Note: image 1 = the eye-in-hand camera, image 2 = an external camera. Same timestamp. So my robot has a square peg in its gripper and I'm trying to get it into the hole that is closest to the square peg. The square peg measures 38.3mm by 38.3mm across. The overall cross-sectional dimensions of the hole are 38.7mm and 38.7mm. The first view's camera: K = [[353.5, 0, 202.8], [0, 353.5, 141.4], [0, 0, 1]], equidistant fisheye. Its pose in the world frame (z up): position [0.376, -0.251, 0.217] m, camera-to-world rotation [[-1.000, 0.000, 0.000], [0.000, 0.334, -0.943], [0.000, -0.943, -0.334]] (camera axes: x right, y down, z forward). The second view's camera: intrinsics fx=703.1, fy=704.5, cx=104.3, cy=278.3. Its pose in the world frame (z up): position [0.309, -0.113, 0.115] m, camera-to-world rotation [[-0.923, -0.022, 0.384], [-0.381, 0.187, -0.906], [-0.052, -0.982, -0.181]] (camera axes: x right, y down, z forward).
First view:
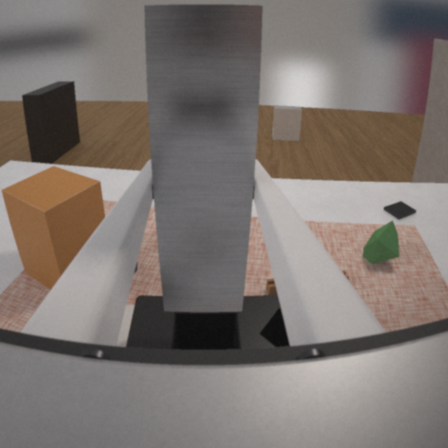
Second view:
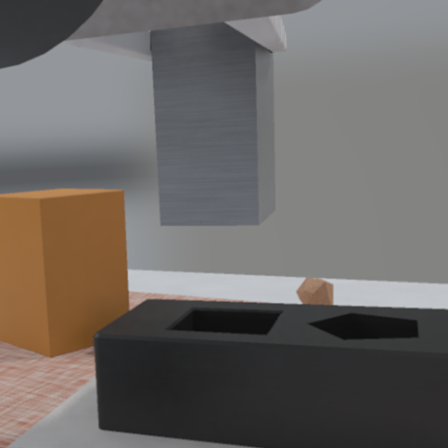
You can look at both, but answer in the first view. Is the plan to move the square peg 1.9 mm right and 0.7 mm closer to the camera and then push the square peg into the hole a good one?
Not yet. Swing the square peg's top 3 degrees farther from the camera, pivoting on its tip. Then make that move, and slide it straight in.
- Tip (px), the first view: (203, 285)
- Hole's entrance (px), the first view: (206, 335)
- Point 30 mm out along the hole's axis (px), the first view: (206, 301)
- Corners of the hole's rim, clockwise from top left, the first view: (176, 312), (236, 312), (240, 359), (172, 359)
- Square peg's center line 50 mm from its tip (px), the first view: (203, 207)
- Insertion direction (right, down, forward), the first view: [0.00, 0.94, 0.33]
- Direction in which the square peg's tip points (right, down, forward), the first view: [0.00, 0.93, 0.38]
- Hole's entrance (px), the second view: (226, 320)
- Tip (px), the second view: (220, 217)
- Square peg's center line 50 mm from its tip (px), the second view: (215, 90)
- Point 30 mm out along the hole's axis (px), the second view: (224, 248)
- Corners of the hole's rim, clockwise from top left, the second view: (167, 329), (193, 307), (281, 311), (265, 334)
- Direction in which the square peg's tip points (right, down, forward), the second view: [0.07, 0.97, 0.23]
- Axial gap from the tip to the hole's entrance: 42.2 mm
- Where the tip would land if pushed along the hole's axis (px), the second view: (222, 319)
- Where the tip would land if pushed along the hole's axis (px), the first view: (203, 334)
